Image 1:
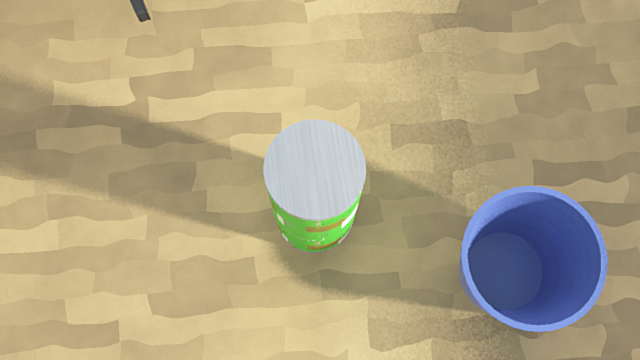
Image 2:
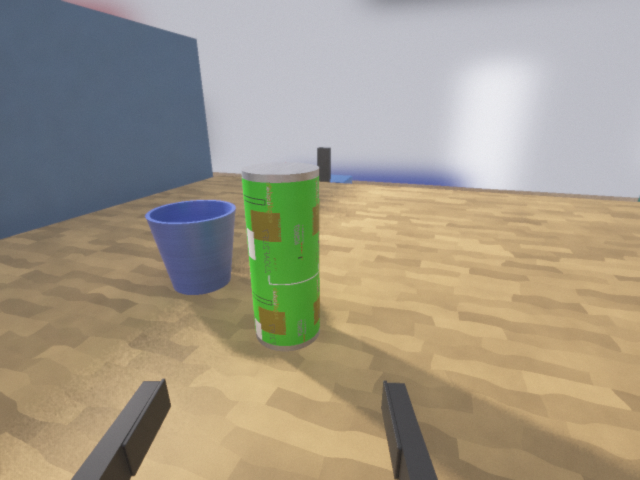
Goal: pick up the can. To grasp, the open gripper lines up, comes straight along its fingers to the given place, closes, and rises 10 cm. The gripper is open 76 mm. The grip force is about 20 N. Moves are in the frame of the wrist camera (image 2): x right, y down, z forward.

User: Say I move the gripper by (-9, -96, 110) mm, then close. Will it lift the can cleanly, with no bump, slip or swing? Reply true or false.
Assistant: true

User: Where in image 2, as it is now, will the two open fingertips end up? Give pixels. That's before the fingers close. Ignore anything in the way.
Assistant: (227, 179) and (338, 179)

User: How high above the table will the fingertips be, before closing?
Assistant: 127 mm

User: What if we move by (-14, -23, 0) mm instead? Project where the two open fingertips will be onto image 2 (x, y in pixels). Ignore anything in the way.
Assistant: (130, 328) and (343, 329)

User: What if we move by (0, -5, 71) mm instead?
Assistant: (225, 326) and (358, 326)

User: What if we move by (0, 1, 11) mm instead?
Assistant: (181, 381) and (376, 383)

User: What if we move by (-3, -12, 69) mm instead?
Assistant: (218, 315) and (353, 315)

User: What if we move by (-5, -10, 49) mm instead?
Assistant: (203, 328) and (354, 329)

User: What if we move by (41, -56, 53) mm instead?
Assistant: (295, 237) and (443, 237)

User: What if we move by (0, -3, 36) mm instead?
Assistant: (203, 350) and (367, 351)

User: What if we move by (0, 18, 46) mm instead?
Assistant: (210, 386) and (364, 387)
